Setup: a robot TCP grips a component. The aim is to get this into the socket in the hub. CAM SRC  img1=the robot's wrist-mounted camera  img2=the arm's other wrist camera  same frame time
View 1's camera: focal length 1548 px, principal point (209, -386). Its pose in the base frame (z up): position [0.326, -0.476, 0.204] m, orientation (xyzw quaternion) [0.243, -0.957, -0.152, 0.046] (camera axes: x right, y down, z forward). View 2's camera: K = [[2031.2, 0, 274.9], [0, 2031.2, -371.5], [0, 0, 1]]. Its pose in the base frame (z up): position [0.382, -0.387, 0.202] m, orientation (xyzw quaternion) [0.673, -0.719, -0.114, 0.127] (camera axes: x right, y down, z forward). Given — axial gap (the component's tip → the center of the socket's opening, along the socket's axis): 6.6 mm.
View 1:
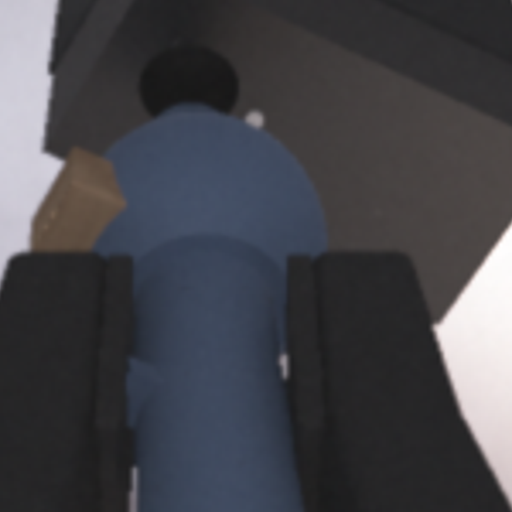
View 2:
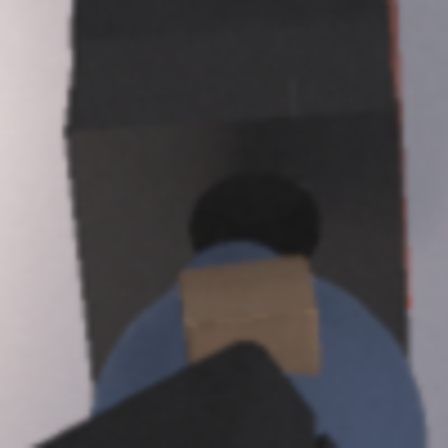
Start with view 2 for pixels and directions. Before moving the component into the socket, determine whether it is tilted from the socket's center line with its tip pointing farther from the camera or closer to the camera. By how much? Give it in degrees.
0°

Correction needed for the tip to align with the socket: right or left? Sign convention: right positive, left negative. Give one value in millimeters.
1.9

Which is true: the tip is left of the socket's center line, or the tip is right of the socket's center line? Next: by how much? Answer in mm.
1.9 mm left

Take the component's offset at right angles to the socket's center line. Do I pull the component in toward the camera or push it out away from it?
Pull it in toward the camera, 1.2 mm.

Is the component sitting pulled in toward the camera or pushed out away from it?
Pushed out away from the camera, 1.2 mm.

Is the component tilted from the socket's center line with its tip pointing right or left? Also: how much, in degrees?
5° left
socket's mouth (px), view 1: (189, 88)
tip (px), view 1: (189, 142)
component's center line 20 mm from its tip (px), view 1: (199, 260)
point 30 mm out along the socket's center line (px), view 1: (189, 280)
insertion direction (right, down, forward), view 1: [-0.01, -0.31, 0.95]
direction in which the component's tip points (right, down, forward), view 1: [-0.06, -0.24, 0.97]
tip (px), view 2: (234, 290)
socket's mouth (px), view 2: (255, 228)
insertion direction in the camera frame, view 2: [-0.03, -0.34, 0.94]
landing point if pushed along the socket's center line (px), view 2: (233, 240)
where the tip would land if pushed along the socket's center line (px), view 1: (189, 105)

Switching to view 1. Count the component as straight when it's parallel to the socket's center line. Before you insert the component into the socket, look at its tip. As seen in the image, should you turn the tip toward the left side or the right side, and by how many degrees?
The right side, 2 degrees

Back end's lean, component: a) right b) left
a
